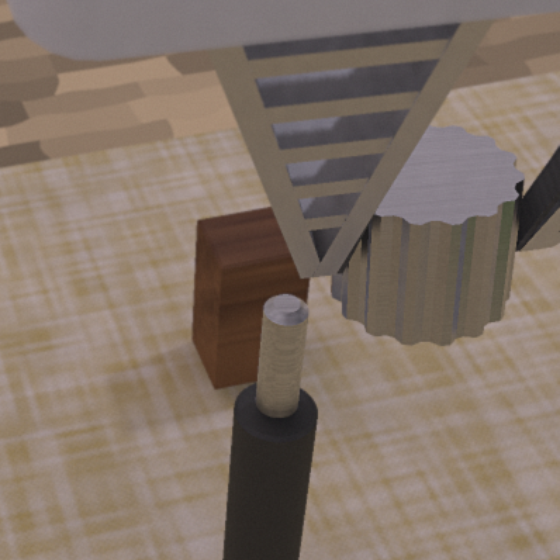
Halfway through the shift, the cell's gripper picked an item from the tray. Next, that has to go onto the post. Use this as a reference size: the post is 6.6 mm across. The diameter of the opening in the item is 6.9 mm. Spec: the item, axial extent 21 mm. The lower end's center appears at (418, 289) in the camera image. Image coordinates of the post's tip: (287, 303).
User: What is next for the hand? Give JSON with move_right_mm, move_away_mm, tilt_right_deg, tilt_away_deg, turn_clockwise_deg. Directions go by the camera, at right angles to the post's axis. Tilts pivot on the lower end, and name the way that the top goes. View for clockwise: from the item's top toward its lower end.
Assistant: {"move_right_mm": -18.2, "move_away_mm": -5.2, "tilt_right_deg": 4, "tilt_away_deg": -3, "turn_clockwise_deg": 0}
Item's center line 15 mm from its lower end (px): (425, 205)
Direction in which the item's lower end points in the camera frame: [0.09, 0.81, 0.58]
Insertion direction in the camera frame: [0.03, 0.77, 0.64]
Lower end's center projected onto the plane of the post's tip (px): (417, 298)
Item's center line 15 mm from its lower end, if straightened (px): (433, 209)
